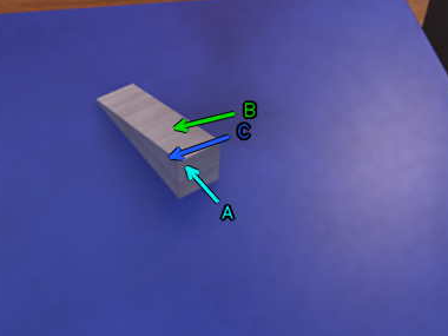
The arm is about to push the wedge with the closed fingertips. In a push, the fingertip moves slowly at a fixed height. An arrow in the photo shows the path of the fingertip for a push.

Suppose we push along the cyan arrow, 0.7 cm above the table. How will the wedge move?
It slides along with almost no turn.
